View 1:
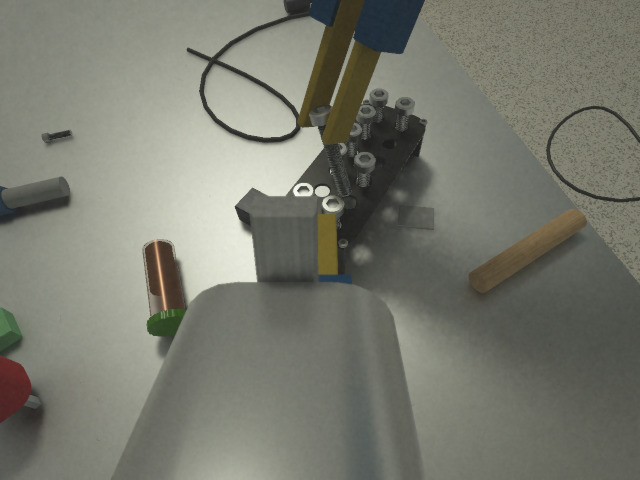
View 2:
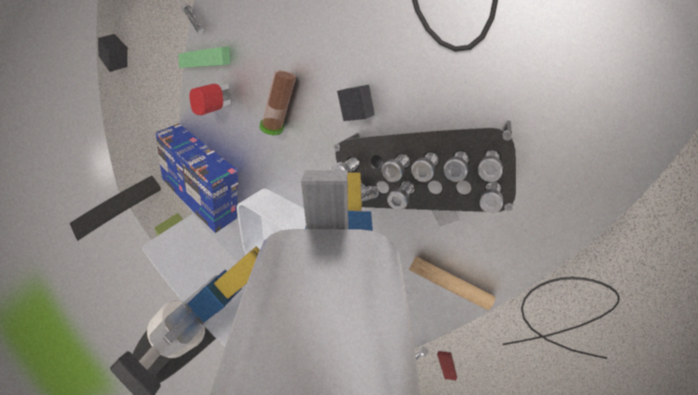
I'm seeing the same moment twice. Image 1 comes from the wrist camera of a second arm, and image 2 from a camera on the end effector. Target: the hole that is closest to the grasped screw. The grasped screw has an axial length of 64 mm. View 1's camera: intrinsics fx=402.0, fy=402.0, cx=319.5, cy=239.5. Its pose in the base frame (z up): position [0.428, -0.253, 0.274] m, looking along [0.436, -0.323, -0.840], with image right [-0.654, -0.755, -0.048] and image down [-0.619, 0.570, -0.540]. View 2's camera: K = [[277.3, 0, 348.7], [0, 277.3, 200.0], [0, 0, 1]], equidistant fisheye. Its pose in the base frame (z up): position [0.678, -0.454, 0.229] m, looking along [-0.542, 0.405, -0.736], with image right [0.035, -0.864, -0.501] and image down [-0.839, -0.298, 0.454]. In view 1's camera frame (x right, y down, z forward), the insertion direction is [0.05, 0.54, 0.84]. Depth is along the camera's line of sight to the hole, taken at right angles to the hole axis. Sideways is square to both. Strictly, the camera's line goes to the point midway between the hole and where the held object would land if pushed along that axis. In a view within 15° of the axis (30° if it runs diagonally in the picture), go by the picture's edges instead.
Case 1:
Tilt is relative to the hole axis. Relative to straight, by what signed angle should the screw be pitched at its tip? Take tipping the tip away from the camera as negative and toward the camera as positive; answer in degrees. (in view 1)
-16°
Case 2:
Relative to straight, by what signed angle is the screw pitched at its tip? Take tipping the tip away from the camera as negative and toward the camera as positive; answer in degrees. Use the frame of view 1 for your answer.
+16°
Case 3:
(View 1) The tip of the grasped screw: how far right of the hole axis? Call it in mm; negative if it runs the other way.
-3
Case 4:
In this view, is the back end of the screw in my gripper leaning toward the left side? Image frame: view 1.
Yes
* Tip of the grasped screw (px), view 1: (345, 192)
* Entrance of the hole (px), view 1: (348, 201)
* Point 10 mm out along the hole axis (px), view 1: (349, 193)
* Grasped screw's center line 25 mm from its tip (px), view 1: (336, 163)
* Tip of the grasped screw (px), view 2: (373, 191)
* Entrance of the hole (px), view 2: (382, 187)
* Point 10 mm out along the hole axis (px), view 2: (377, 193)
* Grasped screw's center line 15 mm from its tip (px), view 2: (366, 193)
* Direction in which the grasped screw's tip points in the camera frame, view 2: [0.45, -0.12, 0.88]
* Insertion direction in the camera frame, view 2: [0.50, -0.45, 0.74]
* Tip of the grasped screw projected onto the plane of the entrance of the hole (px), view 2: (379, 185)
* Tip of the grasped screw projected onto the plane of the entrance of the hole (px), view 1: (345, 202)
